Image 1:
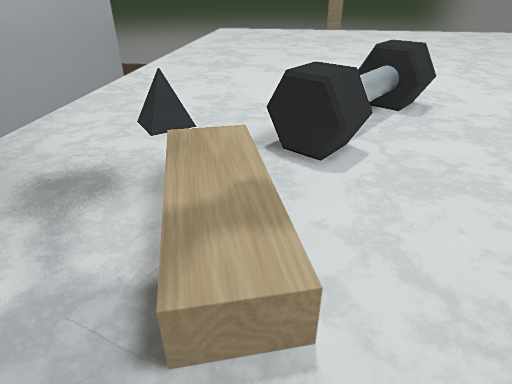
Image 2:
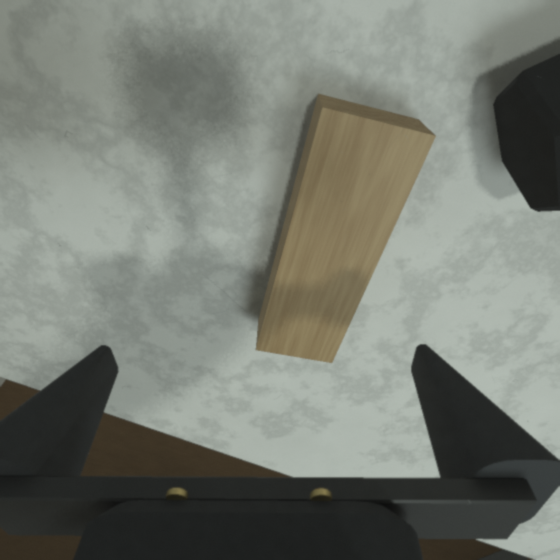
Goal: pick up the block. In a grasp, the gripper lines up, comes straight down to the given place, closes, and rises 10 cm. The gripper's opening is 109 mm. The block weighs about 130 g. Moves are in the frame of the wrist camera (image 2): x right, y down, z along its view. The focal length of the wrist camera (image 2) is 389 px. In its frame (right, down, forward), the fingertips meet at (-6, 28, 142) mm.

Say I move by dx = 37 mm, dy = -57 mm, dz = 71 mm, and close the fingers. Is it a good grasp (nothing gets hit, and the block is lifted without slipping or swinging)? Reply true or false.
true

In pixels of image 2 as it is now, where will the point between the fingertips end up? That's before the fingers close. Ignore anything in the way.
(335, 227)

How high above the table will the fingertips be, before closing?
13 mm
